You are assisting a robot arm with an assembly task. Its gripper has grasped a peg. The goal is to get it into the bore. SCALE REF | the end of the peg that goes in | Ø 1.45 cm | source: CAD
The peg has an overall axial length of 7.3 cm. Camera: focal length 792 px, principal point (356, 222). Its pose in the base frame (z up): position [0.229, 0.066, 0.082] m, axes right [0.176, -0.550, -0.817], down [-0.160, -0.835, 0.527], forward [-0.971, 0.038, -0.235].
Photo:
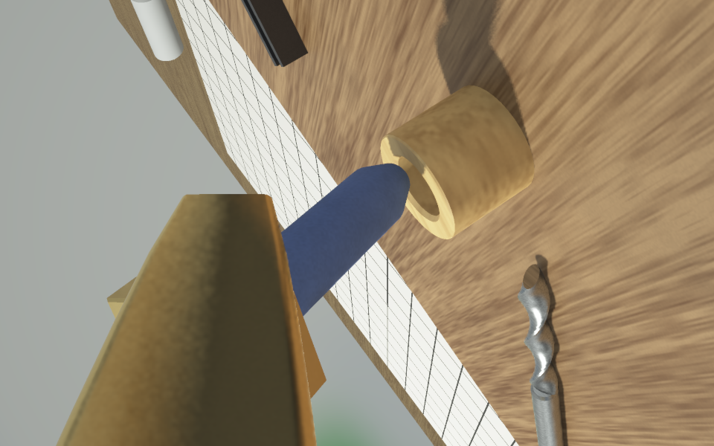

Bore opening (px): (415, 188)
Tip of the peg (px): (392, 180)
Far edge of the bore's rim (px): (406, 194)
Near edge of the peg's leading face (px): (404, 170)
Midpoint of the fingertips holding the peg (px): (238, 280)
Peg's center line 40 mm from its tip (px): (299, 266)
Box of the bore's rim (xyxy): [394, 158, 436, 218]
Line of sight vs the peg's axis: 37.1 degrees
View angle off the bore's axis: 71.5 degrees
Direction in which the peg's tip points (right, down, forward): [0.48, -0.45, 0.75]
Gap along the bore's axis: 3.7 mm
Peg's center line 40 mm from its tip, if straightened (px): (244, 275)
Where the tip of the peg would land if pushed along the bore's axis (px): (405, 172)
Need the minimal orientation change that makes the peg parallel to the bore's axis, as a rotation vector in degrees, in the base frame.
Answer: [-9, -35, 0]
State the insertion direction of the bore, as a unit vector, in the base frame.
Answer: [0.00, 0.00, -1.00]
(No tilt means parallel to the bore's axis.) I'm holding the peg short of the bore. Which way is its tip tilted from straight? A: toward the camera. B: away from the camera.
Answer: B
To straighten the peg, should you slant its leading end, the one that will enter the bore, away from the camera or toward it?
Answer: toward
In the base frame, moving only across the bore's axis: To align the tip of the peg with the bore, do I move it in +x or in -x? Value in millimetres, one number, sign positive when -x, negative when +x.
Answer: +0.8
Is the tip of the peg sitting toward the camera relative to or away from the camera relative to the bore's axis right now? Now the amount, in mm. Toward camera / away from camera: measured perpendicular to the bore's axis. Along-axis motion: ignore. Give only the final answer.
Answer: Toward, 0.6 mm
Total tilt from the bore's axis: 36.3 degrees
